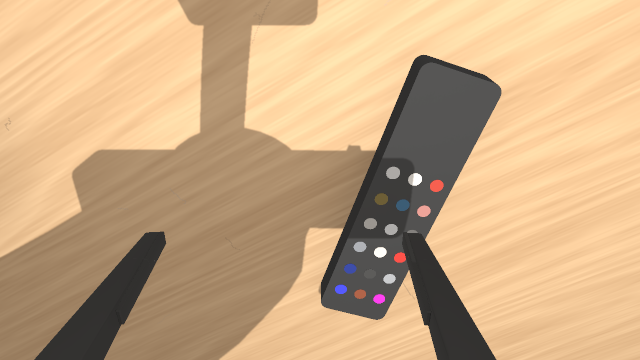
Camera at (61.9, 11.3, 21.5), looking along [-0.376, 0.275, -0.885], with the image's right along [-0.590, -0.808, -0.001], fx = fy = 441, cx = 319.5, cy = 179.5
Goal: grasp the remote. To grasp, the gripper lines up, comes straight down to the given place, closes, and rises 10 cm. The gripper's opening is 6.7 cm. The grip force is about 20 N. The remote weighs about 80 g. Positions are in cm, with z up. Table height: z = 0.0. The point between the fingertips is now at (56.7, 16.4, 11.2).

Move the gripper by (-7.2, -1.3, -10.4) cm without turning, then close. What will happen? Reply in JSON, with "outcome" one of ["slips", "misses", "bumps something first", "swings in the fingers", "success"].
{"outcome": "success"}
